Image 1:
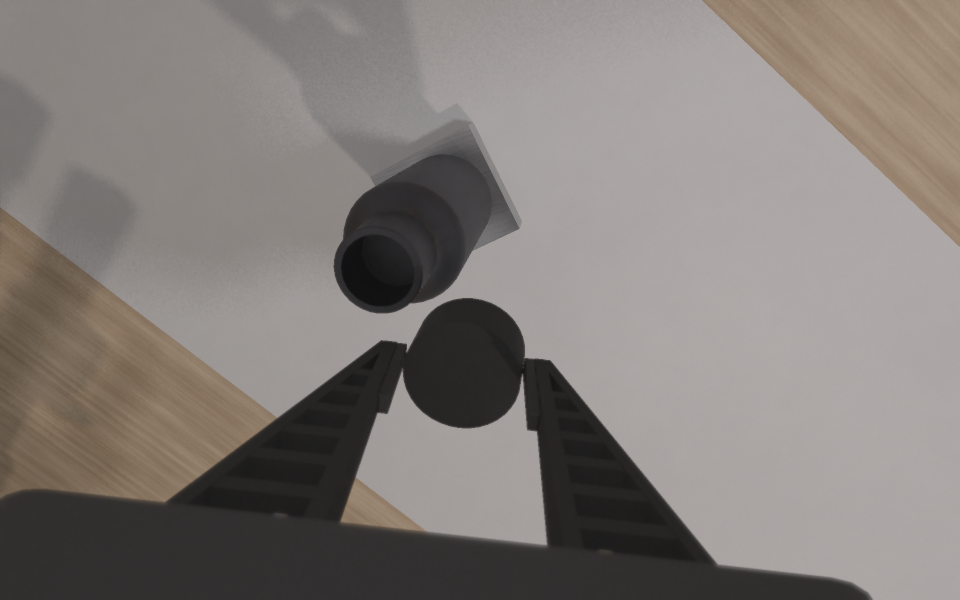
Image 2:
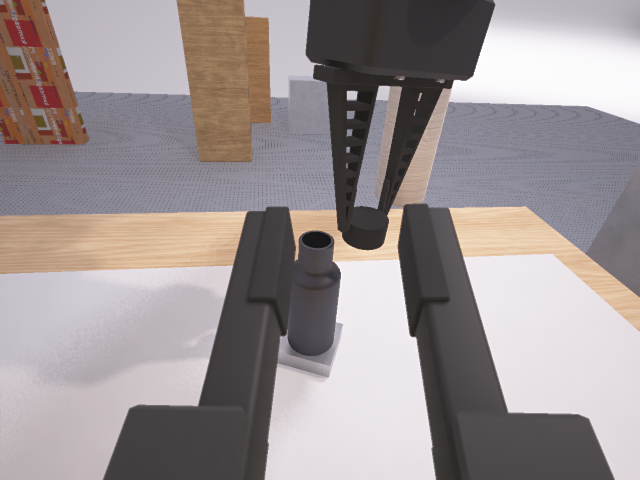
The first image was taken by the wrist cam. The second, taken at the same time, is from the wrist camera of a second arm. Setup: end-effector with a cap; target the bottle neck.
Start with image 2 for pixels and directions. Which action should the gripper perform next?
Move the cap 29.7 mm left and 7.1 mm towards the camera. Then push it straight on.
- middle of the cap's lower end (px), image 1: [470, 348]
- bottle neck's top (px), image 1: [377, 271]
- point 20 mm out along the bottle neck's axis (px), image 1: [352, 297]
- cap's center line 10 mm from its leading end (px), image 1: [464, 366]
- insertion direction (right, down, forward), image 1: [0.12, -0.33, 0.94]
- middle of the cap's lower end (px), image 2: [363, 237]
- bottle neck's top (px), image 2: [316, 239]
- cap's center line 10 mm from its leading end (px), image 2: [365, 224]
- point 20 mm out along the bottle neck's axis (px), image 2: [318, 212]
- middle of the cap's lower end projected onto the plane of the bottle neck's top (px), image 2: [362, 238]
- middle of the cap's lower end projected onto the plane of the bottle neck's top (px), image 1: [471, 347]
